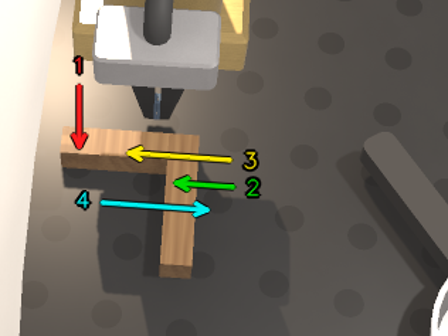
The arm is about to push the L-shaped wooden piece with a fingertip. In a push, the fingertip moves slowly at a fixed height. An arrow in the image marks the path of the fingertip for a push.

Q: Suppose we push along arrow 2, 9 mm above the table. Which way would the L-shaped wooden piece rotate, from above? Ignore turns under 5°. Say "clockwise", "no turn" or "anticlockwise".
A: no turn
